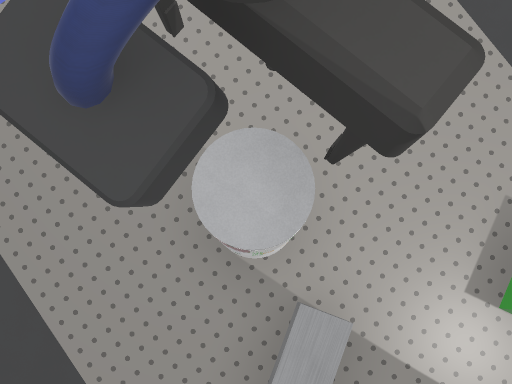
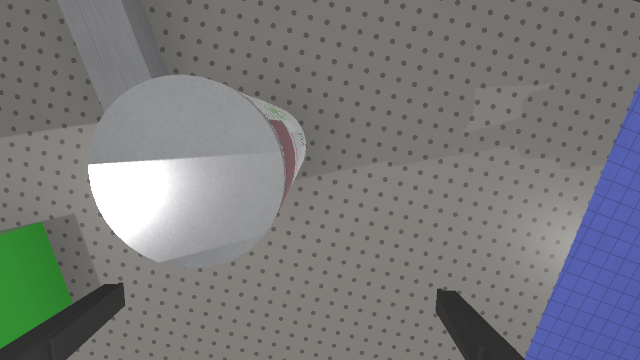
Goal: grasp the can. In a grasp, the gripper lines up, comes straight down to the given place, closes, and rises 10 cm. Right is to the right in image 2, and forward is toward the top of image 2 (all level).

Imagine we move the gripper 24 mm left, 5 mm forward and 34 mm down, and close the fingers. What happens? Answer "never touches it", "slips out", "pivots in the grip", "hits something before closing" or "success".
slips out

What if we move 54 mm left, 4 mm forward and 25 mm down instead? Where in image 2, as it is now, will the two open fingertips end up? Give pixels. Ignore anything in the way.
[10, 246] and [253, 251]

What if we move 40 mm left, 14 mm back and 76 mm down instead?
[136, 242] and [301, 245]

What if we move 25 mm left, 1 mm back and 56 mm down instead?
[142, 229] and [333, 233]

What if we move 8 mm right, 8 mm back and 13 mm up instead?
[128, 351] and [484, 358]

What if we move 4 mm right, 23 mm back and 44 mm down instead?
[203, 291] and [406, 295]

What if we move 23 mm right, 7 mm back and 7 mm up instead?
[203, 333] and [535, 339]
